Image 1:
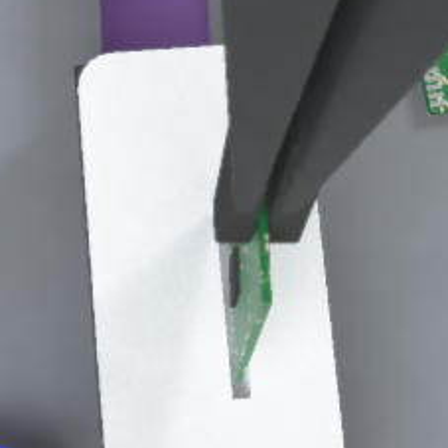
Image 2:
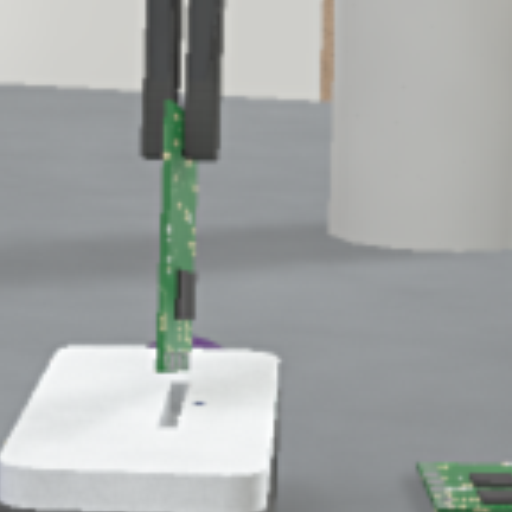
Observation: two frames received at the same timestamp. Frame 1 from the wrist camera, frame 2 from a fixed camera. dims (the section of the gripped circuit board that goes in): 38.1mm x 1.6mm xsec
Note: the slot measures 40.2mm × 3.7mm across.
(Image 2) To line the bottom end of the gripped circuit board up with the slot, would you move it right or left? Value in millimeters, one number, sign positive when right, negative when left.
+0.1
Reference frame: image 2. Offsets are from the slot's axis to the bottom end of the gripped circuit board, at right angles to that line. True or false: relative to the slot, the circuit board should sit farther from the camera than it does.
False
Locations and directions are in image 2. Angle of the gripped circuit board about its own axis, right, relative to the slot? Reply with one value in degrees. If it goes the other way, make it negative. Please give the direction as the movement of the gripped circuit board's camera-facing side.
-4.4
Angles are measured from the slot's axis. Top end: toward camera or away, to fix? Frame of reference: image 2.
toward
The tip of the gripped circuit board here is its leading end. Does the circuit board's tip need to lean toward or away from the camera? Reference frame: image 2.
It needs to lean away from the camera.
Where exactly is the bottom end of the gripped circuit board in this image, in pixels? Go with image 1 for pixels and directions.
(233, 287)
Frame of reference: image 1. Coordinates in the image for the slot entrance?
(232, 296)
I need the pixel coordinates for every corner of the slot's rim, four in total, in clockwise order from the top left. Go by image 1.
(213, 198), (232, 197), (251, 397), (232, 399)
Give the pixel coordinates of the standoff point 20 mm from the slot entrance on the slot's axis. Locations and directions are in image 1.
(243, 283)
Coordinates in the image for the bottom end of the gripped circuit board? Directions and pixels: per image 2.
(173, 372)
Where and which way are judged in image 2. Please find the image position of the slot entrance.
(173, 403)
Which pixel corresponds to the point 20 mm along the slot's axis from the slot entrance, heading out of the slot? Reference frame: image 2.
(175, 300)
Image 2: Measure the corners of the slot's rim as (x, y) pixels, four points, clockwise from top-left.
(170, 380), (189, 381), (176, 428), (156, 427)
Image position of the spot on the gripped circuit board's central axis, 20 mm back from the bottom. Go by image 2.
(177, 267)
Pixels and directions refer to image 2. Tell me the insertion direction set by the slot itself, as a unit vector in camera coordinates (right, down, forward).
[-0.01, 0.97, 0.24]
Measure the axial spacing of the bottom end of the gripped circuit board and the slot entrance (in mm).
5.8
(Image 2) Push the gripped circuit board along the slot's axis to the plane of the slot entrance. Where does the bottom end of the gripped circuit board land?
(172, 402)
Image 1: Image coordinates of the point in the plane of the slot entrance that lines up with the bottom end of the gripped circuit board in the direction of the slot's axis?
(230, 291)
